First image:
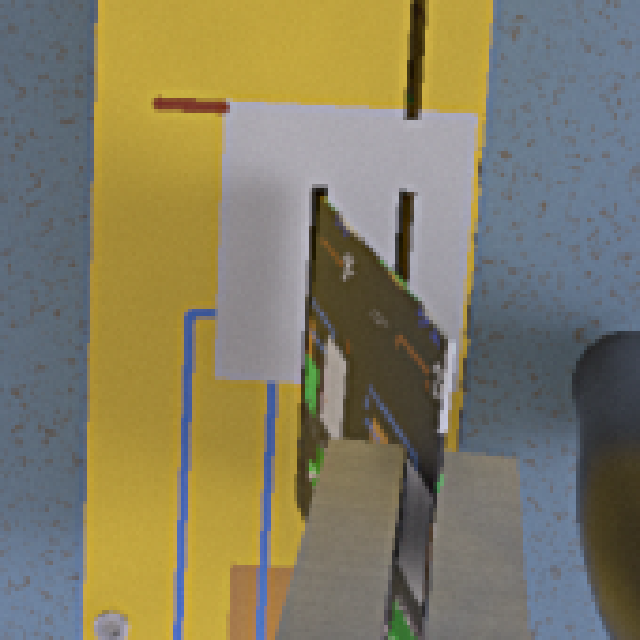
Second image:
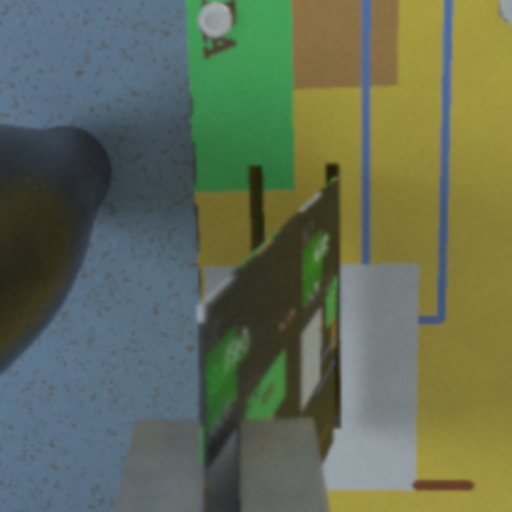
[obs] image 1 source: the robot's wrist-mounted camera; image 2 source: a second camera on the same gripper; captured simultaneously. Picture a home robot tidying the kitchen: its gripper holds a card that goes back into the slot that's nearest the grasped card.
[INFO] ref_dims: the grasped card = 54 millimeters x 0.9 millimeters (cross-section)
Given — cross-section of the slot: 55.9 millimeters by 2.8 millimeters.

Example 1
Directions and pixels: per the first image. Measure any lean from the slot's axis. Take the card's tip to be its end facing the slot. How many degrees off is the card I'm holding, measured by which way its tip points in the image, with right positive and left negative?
-11°

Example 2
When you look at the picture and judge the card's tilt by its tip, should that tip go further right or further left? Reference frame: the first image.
The tip should go further right.

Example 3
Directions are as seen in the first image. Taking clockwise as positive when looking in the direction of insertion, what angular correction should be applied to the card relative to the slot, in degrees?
-2°

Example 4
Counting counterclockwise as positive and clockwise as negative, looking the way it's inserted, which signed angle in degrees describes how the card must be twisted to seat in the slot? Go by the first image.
2°

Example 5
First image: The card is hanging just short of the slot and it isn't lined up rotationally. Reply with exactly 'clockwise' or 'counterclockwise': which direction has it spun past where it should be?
clockwise
